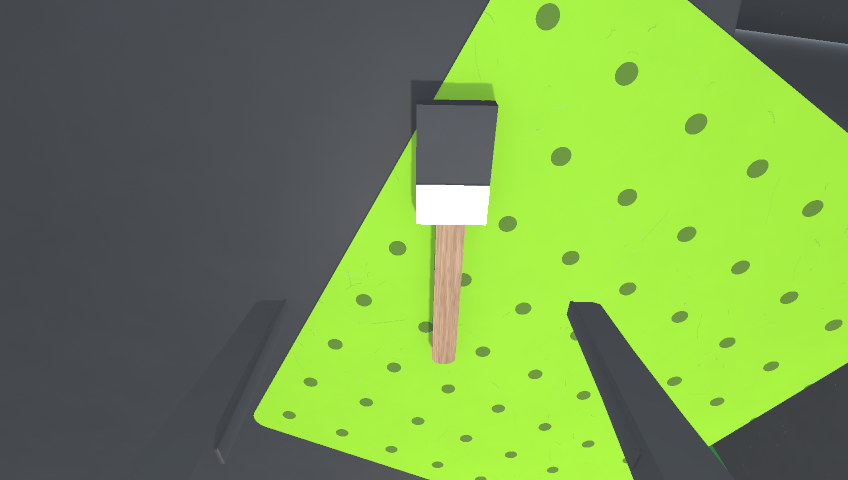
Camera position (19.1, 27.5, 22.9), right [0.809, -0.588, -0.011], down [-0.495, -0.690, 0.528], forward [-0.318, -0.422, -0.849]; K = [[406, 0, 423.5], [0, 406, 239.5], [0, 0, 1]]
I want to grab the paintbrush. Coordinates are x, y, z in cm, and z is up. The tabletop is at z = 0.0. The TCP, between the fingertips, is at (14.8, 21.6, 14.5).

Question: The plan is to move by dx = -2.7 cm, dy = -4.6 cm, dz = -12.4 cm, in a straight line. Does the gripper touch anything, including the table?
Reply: No
